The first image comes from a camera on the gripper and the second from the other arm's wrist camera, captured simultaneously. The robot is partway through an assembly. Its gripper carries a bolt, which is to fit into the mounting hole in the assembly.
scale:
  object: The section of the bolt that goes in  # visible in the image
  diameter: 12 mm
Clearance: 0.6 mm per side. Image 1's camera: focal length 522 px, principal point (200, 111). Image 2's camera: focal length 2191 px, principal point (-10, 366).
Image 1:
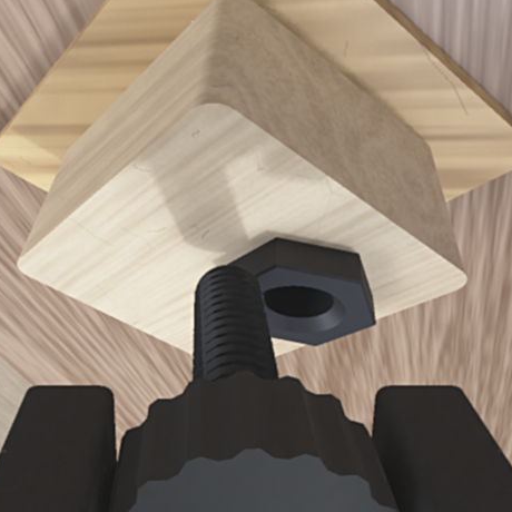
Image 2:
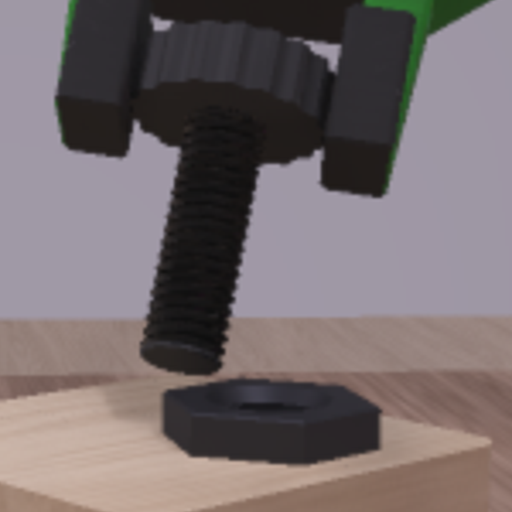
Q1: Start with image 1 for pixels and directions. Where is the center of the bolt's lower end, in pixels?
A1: (228, 293)
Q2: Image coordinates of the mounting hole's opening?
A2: (297, 310)
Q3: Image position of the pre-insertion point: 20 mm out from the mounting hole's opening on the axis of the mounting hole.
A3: (299, 430)
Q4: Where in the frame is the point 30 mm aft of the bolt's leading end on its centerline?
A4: (241, 438)
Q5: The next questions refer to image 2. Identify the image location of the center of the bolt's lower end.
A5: (180, 362)
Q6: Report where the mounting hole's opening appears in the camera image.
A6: (270, 398)
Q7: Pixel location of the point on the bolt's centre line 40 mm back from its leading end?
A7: (231, 100)
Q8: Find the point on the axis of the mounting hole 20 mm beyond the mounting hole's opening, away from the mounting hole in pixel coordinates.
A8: (274, 249)
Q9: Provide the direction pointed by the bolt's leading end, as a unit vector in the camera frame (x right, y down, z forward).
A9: [-0.21, 0.94, -0.28]
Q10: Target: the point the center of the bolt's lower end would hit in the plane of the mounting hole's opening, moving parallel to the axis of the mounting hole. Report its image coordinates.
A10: (179, 382)
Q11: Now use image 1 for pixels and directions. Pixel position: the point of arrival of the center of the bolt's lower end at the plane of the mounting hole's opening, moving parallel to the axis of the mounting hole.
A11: (229, 279)
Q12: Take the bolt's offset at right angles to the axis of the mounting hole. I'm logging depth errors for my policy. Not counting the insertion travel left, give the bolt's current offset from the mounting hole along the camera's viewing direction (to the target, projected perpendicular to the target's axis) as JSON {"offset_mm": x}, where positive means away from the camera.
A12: {"offset_mm": -9.0}
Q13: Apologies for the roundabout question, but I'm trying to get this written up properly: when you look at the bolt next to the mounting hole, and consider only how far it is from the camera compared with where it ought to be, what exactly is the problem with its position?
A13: It's too close to the camera
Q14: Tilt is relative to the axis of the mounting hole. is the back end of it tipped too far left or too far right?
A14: right
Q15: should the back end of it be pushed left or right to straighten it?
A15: left
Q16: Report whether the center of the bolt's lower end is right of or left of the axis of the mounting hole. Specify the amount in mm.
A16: left, 12.5 mm
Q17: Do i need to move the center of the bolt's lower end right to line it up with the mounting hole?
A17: yes
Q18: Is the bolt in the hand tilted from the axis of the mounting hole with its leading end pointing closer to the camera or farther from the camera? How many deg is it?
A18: farther, 28°
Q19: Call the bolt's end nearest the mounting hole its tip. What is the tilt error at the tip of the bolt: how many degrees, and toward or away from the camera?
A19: 28° away from the camera
